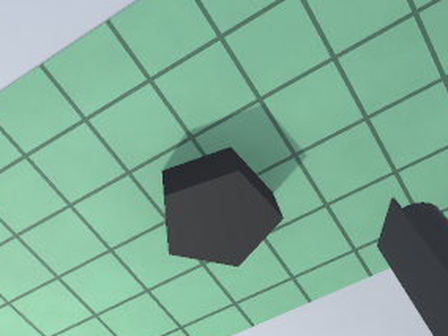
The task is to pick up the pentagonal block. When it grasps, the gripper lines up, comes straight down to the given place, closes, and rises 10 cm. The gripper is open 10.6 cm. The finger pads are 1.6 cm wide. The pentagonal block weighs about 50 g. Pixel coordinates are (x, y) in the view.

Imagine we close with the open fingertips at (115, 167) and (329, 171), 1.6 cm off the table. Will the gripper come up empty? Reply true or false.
true
